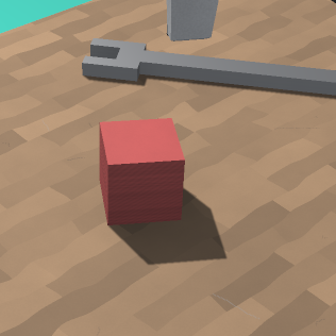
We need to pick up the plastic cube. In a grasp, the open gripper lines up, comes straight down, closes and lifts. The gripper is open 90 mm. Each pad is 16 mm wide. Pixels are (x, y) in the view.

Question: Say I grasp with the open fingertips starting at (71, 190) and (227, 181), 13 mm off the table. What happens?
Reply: It's held firmly, and lifts cleanly.
